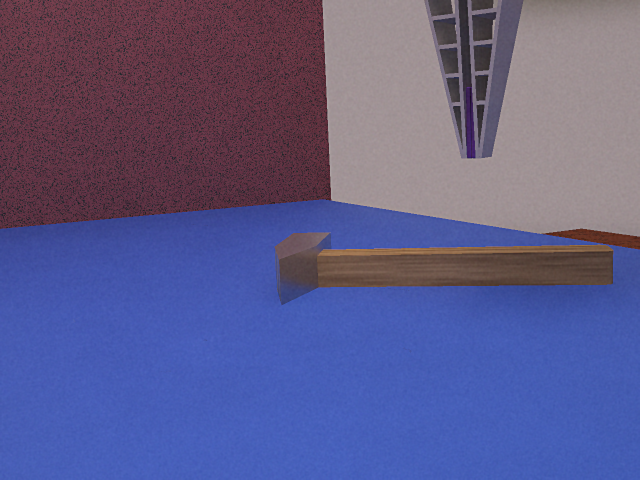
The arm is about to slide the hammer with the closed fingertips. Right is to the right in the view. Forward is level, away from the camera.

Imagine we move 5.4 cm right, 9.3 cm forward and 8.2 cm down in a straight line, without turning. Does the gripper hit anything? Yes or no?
Yes
